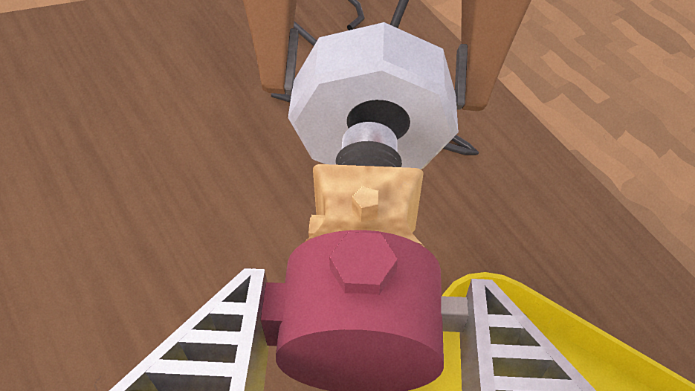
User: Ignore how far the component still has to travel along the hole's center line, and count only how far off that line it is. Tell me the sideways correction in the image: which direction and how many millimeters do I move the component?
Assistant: Right, 2 mm
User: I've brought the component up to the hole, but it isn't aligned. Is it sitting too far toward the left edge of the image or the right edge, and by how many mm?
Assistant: The left edge, 2 mm
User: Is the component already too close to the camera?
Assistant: Yes
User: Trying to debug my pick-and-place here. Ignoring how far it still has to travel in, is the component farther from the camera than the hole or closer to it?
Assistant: Closer
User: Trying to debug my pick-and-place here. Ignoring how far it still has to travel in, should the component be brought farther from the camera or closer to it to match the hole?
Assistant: Farther
